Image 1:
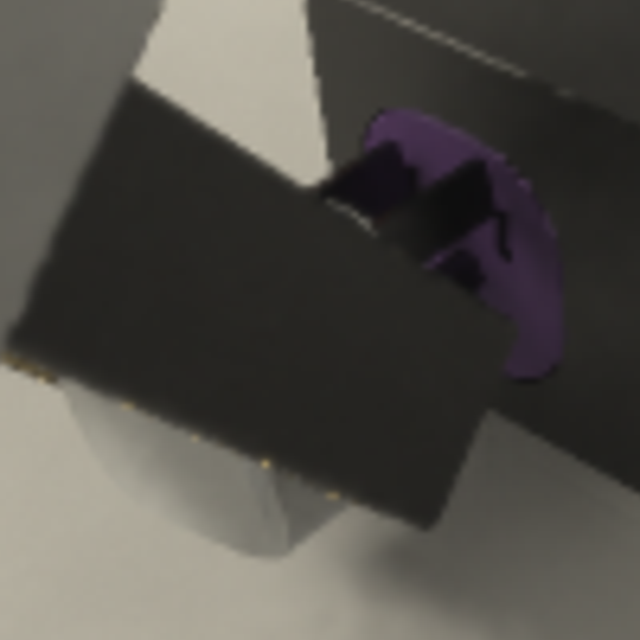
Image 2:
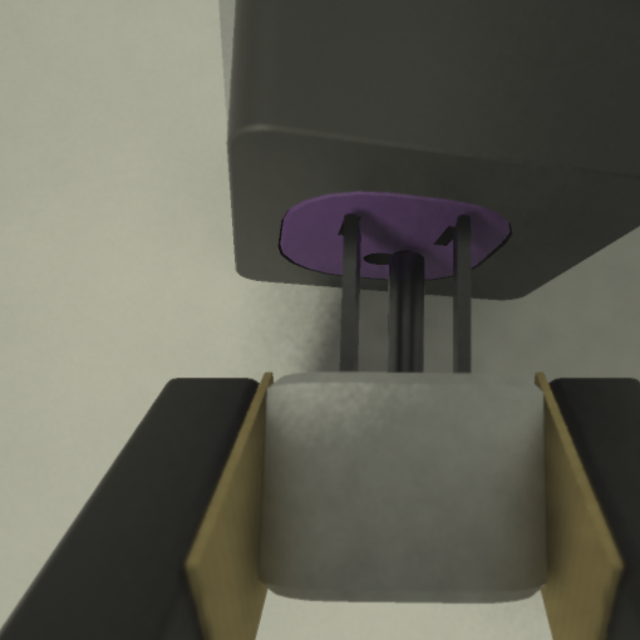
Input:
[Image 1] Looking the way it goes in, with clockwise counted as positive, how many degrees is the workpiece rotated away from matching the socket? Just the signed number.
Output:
-14
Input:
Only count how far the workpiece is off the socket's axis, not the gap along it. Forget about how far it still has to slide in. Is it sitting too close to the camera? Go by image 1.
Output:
Yes
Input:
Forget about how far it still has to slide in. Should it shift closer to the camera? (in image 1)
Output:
No
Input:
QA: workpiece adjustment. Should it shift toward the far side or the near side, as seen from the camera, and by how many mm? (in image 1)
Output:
Far side, 4.5 mm
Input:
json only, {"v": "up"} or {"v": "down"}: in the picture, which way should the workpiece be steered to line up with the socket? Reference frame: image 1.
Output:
{"v": "down"}
